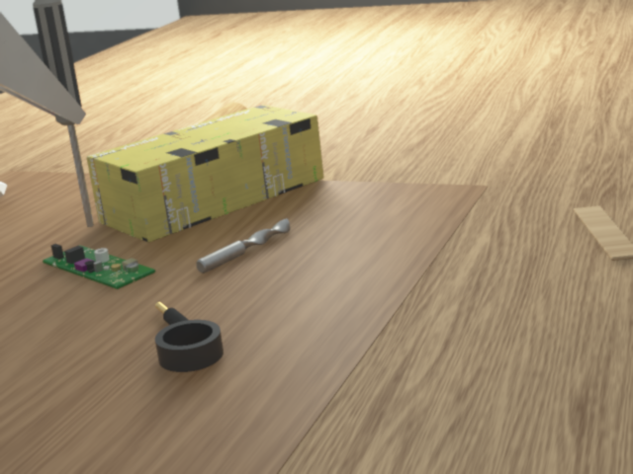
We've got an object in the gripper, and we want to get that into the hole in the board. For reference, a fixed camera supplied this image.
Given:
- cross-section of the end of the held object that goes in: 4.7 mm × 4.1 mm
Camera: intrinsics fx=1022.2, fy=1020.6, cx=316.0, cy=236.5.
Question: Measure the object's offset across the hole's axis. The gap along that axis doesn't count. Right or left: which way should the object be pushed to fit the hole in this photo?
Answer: It should be pushed to the right.
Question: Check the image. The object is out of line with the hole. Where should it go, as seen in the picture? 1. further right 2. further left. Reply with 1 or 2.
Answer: 1
